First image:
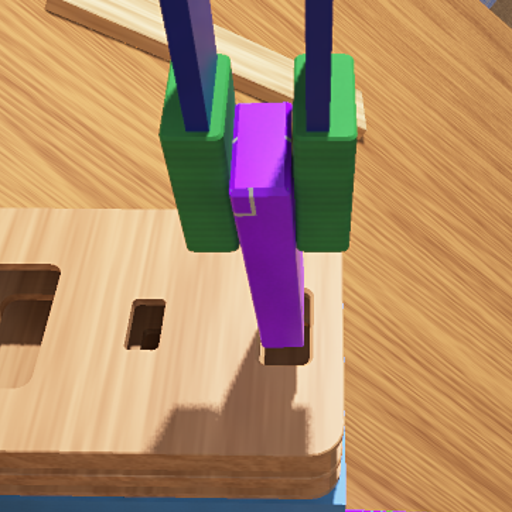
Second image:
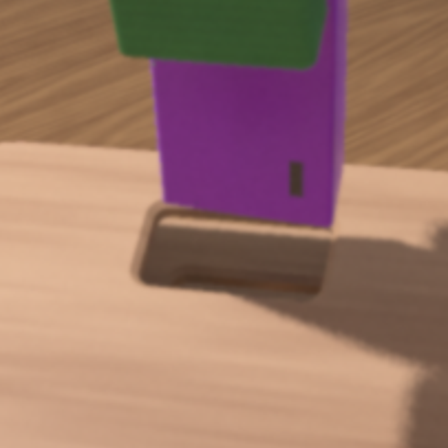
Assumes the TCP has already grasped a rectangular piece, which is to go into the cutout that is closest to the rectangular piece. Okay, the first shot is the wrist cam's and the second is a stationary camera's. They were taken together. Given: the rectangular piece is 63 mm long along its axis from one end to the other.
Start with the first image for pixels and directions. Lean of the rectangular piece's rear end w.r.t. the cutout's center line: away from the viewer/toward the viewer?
Toward
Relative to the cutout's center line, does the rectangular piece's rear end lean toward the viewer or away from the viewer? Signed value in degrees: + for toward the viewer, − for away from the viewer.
7
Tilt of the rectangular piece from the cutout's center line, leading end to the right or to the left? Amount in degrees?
2° right
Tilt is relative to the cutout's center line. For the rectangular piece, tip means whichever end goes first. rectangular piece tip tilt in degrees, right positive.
2
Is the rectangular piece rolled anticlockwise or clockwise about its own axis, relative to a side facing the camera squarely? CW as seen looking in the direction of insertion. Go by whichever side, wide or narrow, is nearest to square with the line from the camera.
Clockwise
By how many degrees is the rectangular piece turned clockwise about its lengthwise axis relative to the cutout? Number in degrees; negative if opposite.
-1
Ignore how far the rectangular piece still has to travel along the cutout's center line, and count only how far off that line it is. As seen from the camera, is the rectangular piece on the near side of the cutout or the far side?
near
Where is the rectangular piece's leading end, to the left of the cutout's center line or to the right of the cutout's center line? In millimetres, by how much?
0 mm
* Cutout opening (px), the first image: (285, 325)
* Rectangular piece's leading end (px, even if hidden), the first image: (283, 311)
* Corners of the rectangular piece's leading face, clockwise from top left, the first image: (267, 278), (301, 278), (300, 345), (265, 346)
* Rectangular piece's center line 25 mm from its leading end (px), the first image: (276, 259)
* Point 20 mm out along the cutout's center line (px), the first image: (282, 281)
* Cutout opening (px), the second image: (234, 247)
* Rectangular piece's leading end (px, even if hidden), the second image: (253, 187)
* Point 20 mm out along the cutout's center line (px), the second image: (212, 151)
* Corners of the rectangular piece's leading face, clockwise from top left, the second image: (183, 150), (336, 171), (326, 226), (170, 203)
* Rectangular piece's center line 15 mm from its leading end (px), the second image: (251, 114)
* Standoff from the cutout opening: 13 mm
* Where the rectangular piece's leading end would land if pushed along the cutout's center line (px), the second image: (266, 249)
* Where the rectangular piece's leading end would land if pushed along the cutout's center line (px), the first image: (285, 338)
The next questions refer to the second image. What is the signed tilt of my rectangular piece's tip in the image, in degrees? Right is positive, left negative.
-6°
